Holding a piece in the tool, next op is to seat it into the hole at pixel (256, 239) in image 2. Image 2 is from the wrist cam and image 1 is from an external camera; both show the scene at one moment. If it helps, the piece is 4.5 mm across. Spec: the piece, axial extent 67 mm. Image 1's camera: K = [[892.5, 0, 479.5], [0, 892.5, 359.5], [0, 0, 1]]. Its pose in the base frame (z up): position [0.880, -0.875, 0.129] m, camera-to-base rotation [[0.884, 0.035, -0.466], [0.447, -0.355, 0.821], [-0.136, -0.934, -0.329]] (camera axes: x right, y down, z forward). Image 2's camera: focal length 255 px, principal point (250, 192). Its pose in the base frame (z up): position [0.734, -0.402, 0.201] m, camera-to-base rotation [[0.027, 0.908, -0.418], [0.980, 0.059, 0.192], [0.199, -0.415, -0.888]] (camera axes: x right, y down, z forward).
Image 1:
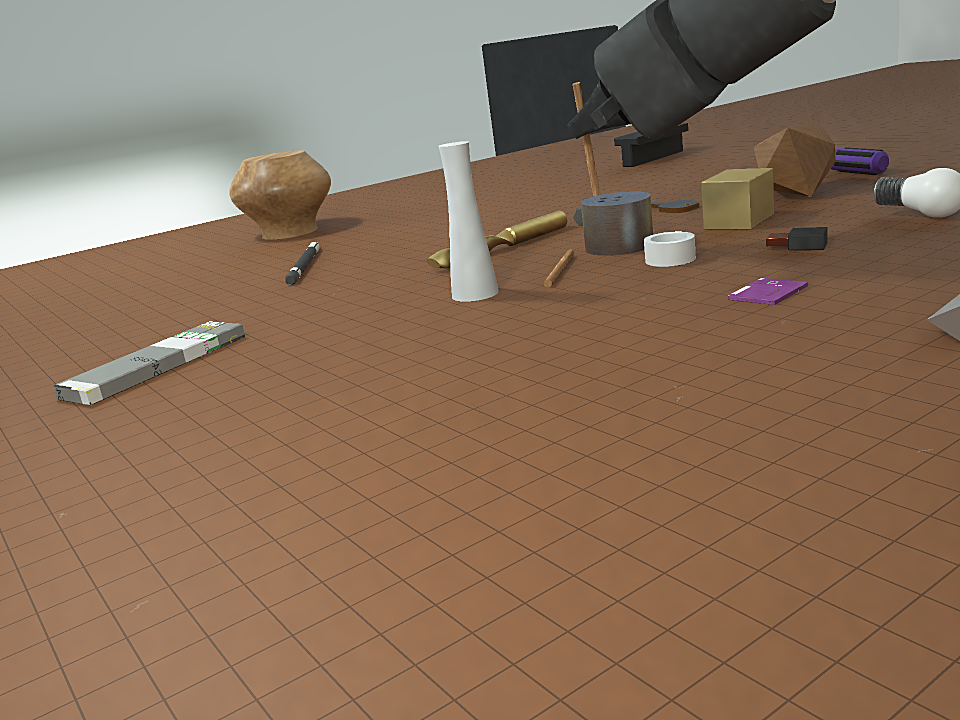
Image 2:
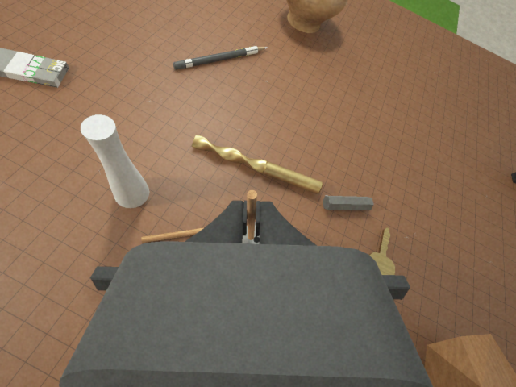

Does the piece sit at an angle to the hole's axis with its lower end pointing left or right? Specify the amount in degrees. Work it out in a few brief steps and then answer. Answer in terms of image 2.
Lower end at (250, 236)
50 mm back along its center line: (251, 209)
If it were straight, that would be at (270, 211)
The difference has a component of 18.8 px left
At about 1.95 px/mm, that's 18.8 / 1.95 = 9.6 mm
Its back end leans asin(9.6 / 50) = 11° that way, so its lower end points right
Answer: right, 11°
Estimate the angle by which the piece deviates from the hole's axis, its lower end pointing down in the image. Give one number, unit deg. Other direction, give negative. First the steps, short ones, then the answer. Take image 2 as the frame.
Lower end at (250, 236)
50 mm back along its center line: (251, 209)
If it were straight, that would be at (270, 211)
The difference has a component of 1.0 px up in the image
At about 1.87 px/mm, that's 1.0 / 1.87 = 0.5 mm
Its back end leans asin(0.5 / 50) = 1° that way, so its lower end points down in the image
Answer: 1
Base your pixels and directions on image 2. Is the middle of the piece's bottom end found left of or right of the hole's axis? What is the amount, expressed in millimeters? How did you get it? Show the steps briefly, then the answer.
Lower end at (250, 236), hole at (256, 239)
Gap along the axis ≈ 5.1 mm
Pushed straight in, it lands at (249, 238)
Its miss has a component of 7.3 px left
Scale that way ≈ 1.41 px/mm
Offset = 7.3 / 1.41 = 5.2 mm
Answer: left, 5.2 mm
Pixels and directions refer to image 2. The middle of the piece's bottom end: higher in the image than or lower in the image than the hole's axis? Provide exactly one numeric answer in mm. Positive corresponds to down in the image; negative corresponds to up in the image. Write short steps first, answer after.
Lower end at (250, 236), hole at (256, 239)
Gap along the axis ≈ 5.1 mm
Pushed straight in, it lands at (249, 238)
Its miss has a component of 0.4 px up in the image
Scale that way ≈ 1.41 px/mm
Offset = 0.4 / 1.41 = 0.3 mm
Answer: -0.3
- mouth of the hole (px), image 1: (601, 201)
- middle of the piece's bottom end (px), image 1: (596, 194)
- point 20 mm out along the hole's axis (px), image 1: (598, 168)
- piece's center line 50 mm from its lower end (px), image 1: (581, 113)
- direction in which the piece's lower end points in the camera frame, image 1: [0.23, 0.85, 0.47]
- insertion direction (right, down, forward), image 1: [0.14, 0.93, 0.33]
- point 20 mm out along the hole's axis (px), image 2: (263, 231)
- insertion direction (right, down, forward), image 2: [-0.20, 0.42, 0.89]
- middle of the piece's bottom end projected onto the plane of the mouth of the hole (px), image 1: (597, 203)
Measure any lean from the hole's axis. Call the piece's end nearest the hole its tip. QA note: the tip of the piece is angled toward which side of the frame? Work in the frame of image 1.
Right
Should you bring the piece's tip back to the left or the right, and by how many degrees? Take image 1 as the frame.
The left, 5°
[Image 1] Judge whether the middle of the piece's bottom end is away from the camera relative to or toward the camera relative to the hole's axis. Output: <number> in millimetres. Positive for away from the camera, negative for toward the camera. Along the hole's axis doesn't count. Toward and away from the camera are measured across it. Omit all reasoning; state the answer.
-4.7
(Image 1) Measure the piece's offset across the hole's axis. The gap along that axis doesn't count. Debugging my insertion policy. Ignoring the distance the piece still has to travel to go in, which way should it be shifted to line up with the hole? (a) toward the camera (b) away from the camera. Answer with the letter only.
b
